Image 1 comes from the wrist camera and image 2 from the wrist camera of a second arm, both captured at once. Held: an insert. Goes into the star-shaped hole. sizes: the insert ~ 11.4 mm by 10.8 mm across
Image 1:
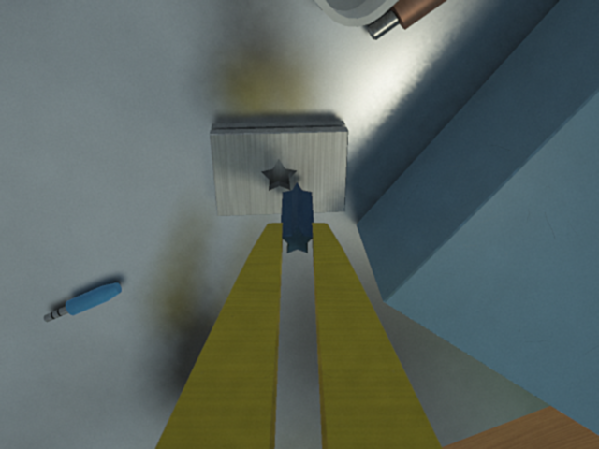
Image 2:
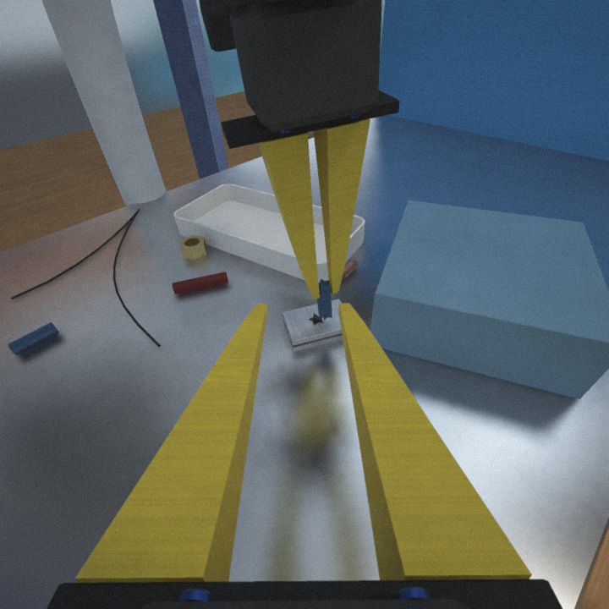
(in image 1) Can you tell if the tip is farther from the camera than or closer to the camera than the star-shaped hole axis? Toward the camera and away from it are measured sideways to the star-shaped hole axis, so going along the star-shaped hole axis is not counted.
Farther
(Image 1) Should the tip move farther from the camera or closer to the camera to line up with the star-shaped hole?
Closer
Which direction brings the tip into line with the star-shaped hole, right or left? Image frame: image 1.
Left
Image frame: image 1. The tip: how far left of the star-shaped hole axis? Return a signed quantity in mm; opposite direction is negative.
-6
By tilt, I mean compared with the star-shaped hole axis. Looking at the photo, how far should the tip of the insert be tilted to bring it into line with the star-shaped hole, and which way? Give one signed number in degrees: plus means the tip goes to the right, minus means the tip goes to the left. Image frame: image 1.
-4°
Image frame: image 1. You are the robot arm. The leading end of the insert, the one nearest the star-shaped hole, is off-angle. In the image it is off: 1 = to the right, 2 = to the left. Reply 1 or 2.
1
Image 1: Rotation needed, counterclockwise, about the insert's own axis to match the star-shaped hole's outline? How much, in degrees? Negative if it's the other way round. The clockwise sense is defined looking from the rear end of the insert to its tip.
0
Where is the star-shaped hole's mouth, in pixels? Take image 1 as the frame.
(279, 176)
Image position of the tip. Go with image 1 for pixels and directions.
(297, 195)
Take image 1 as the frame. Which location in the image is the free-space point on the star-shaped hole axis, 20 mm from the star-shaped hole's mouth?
(281, 198)
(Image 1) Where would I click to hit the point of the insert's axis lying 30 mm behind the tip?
(297, 235)
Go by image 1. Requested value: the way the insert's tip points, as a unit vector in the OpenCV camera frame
[-0.01, -0.49, 0.87]
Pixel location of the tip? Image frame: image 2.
(326, 315)
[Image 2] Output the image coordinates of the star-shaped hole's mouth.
(316, 319)
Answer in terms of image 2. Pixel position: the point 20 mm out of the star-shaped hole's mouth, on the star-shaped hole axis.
(316, 301)
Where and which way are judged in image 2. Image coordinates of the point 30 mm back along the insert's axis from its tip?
(323, 287)
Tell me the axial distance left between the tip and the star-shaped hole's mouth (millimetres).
7 mm
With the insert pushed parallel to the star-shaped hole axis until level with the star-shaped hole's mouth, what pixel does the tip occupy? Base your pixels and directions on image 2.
(326, 321)
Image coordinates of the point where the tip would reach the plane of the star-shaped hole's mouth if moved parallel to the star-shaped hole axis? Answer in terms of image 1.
(295, 187)
